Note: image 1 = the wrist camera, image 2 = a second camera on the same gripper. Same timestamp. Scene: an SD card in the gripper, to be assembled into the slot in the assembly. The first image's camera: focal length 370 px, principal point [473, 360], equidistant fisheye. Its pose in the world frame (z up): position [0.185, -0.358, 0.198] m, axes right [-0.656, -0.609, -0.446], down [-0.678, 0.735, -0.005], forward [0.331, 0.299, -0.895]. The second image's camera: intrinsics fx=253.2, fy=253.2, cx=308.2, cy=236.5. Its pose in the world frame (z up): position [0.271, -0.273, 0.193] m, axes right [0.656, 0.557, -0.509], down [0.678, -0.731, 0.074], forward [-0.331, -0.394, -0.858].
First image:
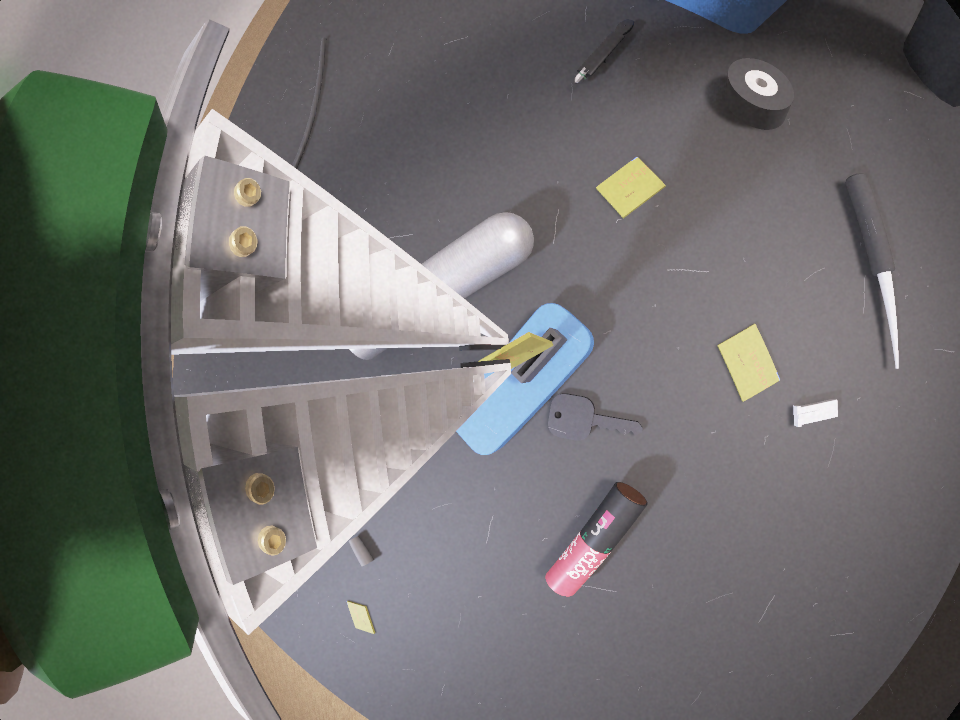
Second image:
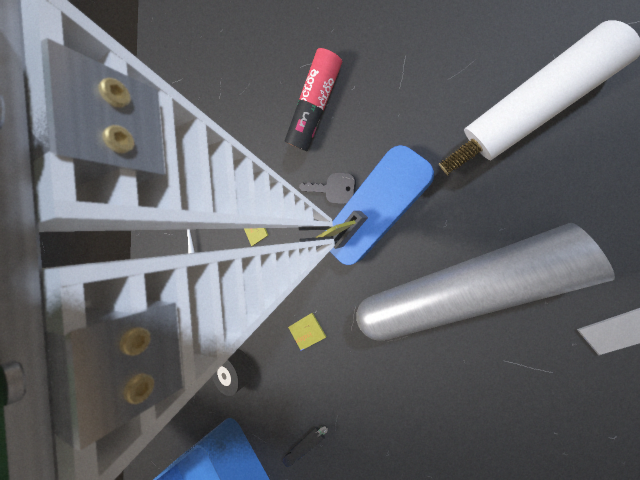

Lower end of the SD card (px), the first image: [530, 355]
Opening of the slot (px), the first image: [535, 355]
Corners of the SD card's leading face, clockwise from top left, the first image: [508, 365], [551, 341], [553, 345], [509, 369]
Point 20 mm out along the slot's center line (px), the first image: [522, 354]
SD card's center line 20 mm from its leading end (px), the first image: [514, 352]
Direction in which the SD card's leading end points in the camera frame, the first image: [0.47, 0.07, 0.88]
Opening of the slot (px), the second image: [344, 230]
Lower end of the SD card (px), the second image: [340, 230]
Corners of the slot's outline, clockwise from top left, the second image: [353, 215], [357, 218], [335, 244], [332, 241]
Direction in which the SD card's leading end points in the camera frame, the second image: [0.48, -0.14, 0.86]
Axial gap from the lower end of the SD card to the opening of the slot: 7.1 mm
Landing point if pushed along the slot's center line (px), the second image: [344, 229]
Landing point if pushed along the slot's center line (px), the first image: [535, 356]
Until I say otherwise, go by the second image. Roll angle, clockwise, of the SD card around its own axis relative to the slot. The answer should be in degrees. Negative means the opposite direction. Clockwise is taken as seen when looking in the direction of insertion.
19
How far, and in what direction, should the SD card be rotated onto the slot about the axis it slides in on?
19 degrees counterclockwise
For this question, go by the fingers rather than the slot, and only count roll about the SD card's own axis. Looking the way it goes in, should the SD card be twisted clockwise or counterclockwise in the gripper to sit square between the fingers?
It should be twisted clockwise in the gripper.
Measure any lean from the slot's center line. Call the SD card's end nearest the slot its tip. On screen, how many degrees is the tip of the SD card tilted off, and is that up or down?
4°, up
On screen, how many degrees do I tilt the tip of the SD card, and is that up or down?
4°, down
